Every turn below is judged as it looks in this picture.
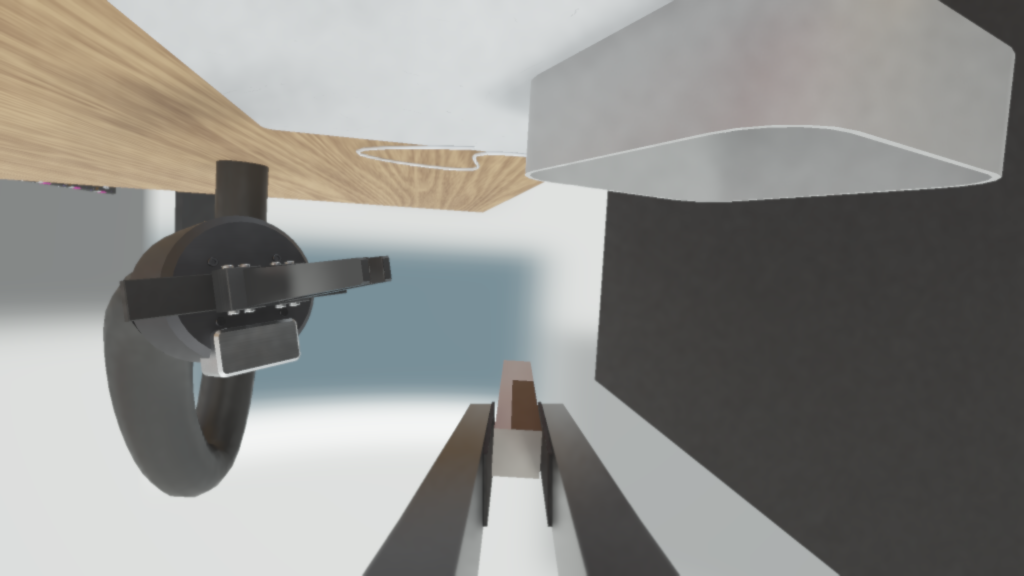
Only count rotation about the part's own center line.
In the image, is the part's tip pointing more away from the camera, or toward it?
Away

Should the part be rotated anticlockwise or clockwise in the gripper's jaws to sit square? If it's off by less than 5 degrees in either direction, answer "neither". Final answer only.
neither
